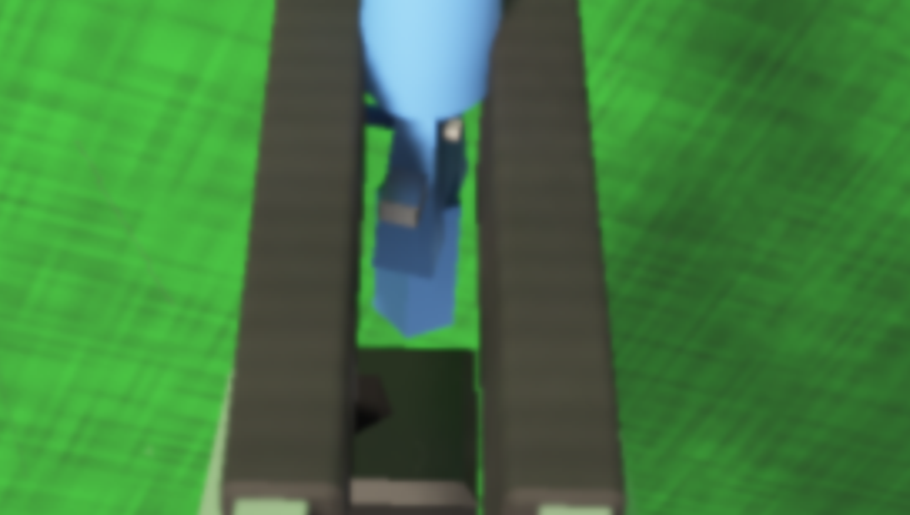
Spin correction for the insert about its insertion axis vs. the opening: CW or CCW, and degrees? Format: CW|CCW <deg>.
CCW 14
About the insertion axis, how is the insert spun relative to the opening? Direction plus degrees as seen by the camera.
CW 14°
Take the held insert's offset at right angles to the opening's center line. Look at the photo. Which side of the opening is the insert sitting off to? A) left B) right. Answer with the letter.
B
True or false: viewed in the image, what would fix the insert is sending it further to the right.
False
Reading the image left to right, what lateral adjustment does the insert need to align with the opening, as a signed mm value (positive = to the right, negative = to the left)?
-5 mm
